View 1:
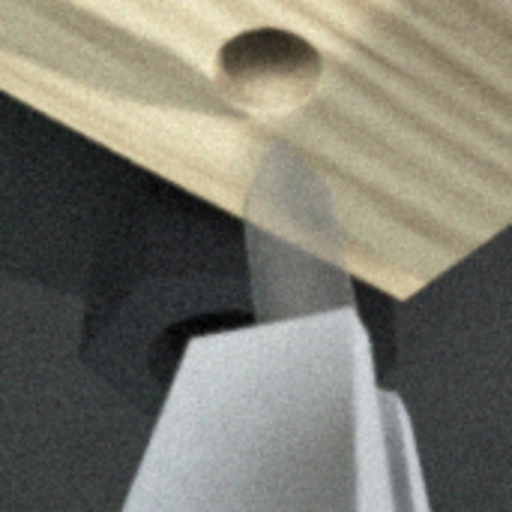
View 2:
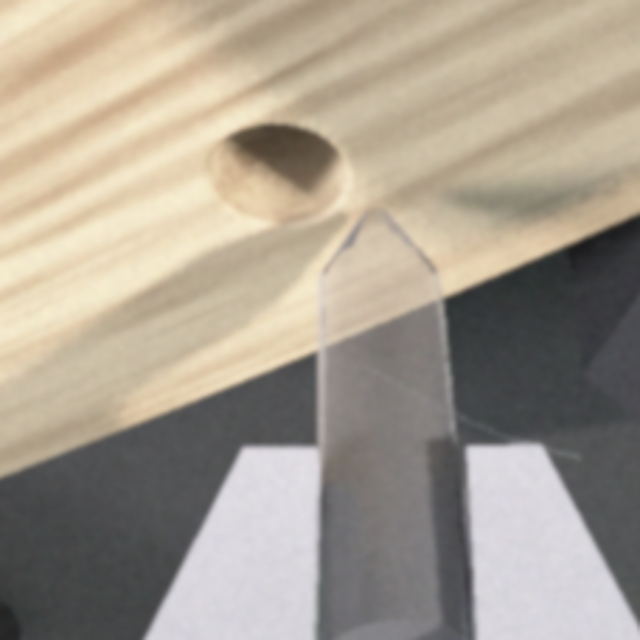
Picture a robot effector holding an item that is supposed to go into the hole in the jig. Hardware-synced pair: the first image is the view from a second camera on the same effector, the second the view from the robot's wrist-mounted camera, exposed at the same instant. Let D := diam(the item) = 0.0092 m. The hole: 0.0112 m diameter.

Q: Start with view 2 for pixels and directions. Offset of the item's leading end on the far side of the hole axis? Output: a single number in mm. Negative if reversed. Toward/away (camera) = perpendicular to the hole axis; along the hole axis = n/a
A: +1
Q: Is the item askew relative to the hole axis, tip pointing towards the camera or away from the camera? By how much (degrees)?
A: 7° away
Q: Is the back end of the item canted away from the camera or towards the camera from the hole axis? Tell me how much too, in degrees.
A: 7° towards
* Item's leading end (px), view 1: (279, 148)
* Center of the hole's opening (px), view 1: (267, 72)
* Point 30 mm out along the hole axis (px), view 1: (261, 309)
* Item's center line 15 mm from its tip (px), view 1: (296, 257)
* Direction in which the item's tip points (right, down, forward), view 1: [-0.11, -0.65, 0.75]
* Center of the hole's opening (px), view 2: (277, 178)
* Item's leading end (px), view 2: (375, 218)
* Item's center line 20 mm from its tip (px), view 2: (385, 402)
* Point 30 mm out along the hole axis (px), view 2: (258, 493)
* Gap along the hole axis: 3 mm
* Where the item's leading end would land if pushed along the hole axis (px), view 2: (375, 189)
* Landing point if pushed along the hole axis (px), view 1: (279, 127)
